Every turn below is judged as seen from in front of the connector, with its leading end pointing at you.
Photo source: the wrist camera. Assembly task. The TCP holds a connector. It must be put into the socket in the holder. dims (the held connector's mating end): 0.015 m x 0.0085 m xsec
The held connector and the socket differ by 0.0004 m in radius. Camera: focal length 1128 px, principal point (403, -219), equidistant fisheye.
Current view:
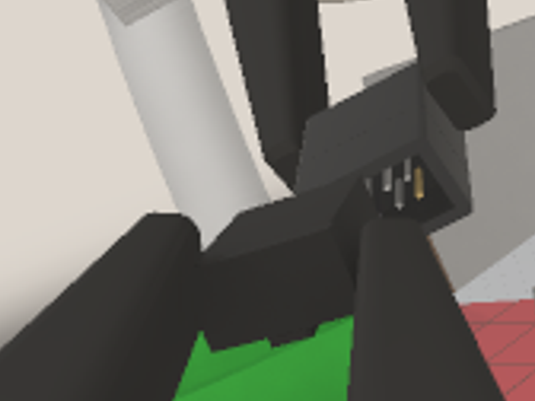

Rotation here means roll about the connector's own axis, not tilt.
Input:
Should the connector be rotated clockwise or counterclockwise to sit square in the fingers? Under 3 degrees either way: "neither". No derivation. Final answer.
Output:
Counterclockwise
